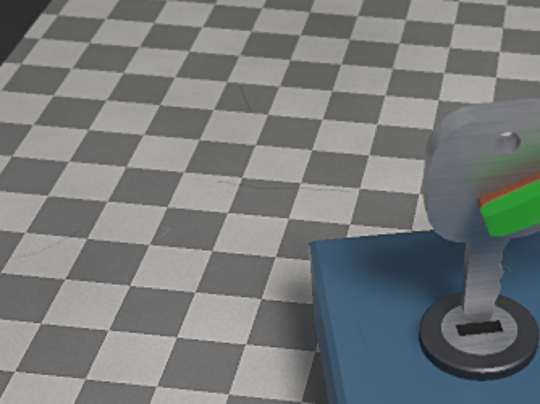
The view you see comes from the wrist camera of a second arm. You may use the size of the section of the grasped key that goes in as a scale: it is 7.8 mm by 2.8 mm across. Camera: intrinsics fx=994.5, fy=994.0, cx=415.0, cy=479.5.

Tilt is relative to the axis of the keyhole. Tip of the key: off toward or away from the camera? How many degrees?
Away, 4.5°
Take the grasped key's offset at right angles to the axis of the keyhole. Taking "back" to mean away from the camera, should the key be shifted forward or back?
forward
